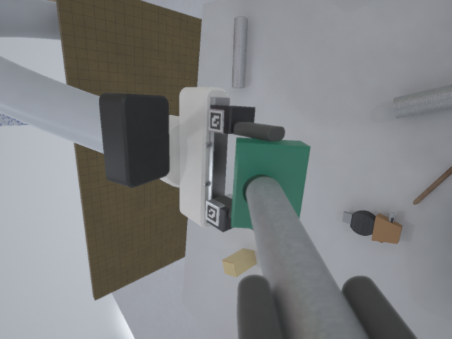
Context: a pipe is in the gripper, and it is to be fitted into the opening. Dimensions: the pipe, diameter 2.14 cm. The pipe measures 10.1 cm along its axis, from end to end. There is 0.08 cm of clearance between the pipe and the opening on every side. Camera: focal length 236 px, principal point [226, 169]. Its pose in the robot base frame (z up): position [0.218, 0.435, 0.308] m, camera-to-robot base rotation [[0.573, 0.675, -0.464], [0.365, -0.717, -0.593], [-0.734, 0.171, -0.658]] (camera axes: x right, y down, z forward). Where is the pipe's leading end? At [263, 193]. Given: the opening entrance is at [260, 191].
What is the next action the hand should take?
Swing the pipe's rear end 3.1° closer to the camera, pivoting on its leading end. Move the pipe 1.6 mm left and 1.3 mm farther from the camera. Then slide it straight in.
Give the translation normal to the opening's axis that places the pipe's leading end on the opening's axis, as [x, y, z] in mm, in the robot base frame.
[0.2, -1.9, 0.8]
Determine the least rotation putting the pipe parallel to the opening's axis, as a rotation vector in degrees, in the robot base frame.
[0, -3, 2]
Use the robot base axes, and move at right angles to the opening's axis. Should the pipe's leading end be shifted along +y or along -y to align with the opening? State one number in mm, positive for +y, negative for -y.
-1.9
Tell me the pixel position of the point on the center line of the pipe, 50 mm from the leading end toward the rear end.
[283, 244]
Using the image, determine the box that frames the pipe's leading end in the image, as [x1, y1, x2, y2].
[246, 176, 281, 208]
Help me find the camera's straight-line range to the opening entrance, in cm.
15.2 cm
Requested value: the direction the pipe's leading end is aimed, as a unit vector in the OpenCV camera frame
[-0.01, -0.32, 0.95]
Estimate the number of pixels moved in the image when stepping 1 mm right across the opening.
1.6
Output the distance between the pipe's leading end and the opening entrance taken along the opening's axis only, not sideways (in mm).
7.0 mm
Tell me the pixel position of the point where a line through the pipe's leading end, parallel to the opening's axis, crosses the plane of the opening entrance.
[262, 189]
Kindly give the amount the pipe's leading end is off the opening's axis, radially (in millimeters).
2.1 mm
